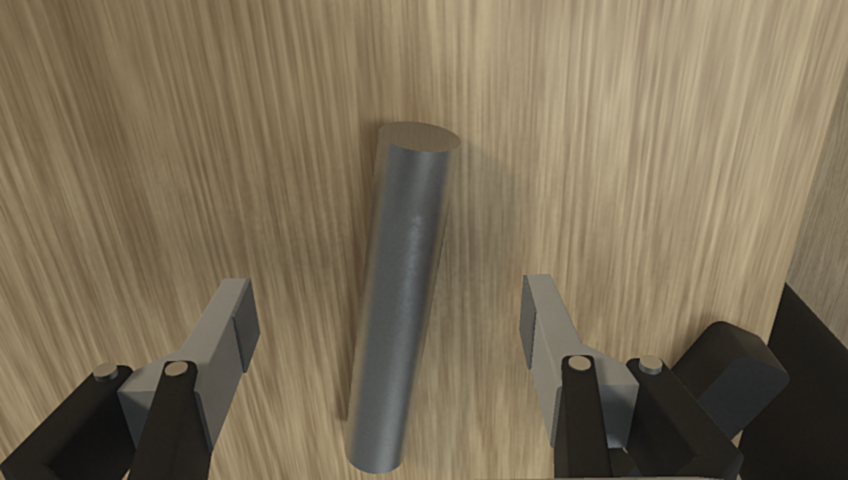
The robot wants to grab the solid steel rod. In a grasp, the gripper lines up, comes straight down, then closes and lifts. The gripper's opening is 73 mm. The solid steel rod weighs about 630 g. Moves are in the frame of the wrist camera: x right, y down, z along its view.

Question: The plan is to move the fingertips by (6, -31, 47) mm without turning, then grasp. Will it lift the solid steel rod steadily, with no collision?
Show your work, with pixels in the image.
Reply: Open fingertips: (310, 203) and (518, 201)
Their height above the table: 9 mm
Way in: clear.
The fingers overlap it by 18 mm from their tips.
Width at the pads: 29 mm
Once gripped, the pads press on it about 10° from head-on.
Weight: about 630 g
Center of mass: (394, 315), 46 mm horizontally from the middle of where it's gripped
That's more twist than the pads can resist.
Answer: No

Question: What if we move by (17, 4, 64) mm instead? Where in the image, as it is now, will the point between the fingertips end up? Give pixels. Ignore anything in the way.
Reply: (443, 297)

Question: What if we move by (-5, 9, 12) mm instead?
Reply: (373, 331)

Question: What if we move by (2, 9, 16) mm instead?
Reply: (397, 329)

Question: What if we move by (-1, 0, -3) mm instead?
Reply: (384, 305)

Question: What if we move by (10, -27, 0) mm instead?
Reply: (426, 204)

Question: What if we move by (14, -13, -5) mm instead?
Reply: (438, 256)

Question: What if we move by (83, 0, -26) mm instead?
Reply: (739, 316)

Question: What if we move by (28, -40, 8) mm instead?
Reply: (487, 161)
